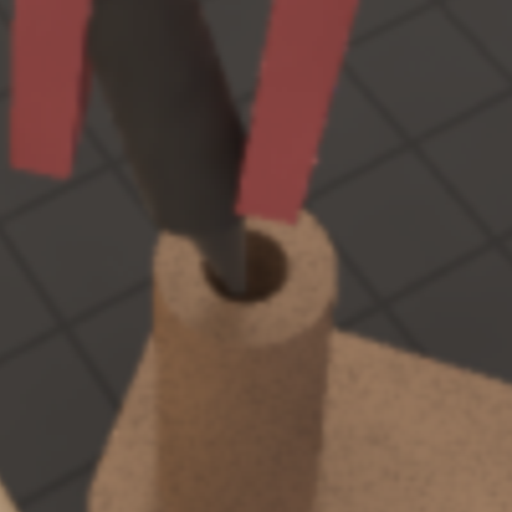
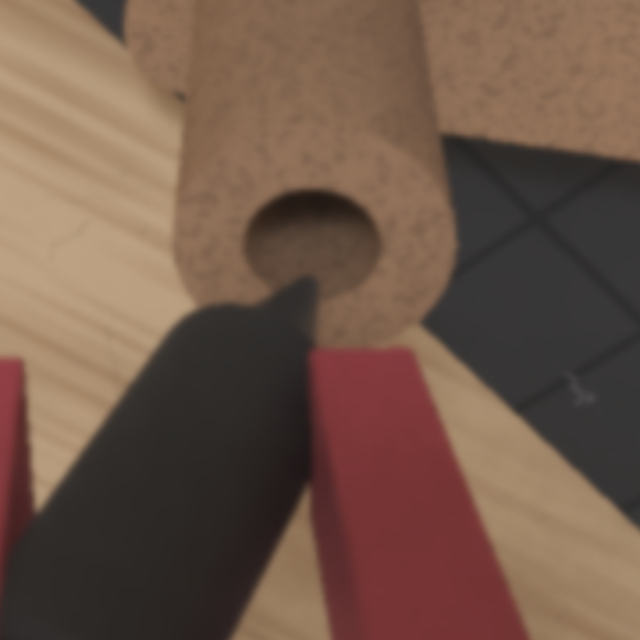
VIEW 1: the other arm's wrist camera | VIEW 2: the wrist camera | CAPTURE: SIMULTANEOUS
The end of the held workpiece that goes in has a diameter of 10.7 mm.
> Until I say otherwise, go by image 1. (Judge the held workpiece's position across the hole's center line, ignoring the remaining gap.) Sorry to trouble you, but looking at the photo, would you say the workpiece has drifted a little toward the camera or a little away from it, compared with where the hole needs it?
toward
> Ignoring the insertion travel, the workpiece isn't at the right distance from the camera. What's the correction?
Move it farther from the camera.
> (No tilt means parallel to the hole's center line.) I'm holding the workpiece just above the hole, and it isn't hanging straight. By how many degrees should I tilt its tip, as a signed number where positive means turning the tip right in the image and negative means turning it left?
-15.8°
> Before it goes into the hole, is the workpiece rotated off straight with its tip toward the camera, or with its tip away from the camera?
It's rotated with its tip toward the camera.
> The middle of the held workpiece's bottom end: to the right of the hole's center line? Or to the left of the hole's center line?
Left
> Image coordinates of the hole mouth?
[245, 265]
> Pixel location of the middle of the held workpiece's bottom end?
[238, 288]
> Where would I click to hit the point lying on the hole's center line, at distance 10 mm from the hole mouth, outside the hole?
[246, 222]
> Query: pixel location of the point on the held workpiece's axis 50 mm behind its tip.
[138, 12]
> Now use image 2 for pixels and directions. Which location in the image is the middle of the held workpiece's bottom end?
[308, 285]
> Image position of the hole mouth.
[312, 245]
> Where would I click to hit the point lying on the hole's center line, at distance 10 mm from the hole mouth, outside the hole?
[313, 313]
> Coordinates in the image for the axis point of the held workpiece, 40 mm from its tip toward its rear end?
[149, 548]
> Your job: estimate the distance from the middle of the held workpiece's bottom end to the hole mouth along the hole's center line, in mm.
0.5 mm
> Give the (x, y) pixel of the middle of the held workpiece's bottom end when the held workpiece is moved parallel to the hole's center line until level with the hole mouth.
[308, 282]
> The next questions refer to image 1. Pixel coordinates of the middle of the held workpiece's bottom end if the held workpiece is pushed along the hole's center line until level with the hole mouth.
[238, 290]
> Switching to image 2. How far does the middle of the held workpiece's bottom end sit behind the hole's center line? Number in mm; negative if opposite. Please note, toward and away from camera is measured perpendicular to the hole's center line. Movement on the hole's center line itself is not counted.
4.0
